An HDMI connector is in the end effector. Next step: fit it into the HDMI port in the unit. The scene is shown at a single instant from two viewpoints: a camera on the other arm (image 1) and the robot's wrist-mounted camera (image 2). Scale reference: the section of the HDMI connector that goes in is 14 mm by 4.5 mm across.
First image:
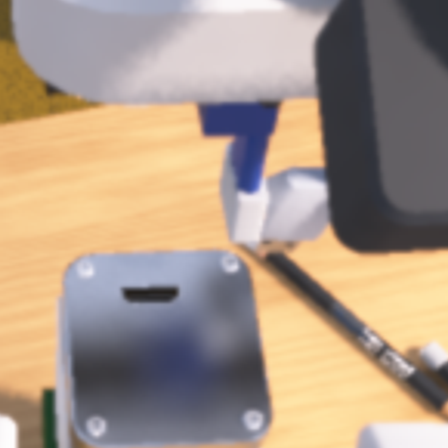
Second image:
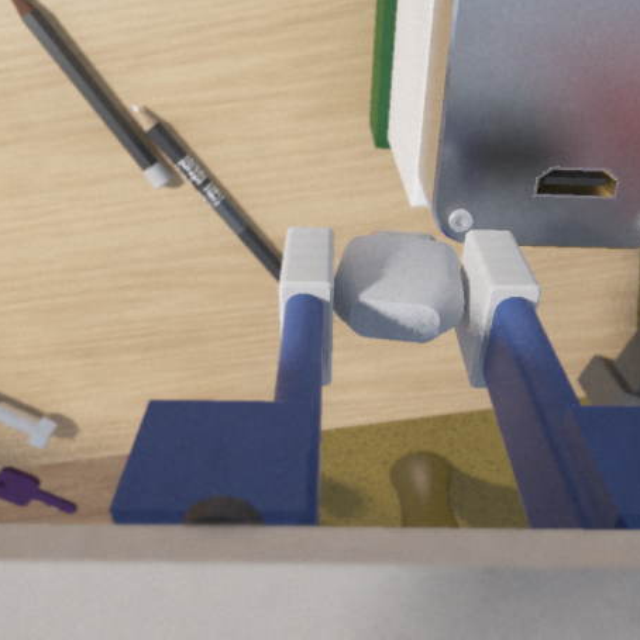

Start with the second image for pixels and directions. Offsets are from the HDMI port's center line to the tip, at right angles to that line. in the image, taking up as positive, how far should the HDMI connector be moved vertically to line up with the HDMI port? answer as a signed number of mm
+10.9 mm
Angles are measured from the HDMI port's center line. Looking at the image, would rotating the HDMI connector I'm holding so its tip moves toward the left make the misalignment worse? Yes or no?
No
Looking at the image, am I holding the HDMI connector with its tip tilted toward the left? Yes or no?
No
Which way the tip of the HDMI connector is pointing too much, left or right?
It points too much to the right.
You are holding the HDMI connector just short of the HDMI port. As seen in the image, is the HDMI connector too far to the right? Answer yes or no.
No
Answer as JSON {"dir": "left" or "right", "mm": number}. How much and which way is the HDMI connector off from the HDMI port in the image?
{"dir": "left", "mm": 31.8}
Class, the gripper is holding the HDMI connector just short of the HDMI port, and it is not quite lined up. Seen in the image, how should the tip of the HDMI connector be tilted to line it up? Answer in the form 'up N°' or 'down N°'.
up 3°
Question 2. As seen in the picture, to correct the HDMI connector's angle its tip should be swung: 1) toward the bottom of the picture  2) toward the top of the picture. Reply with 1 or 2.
2
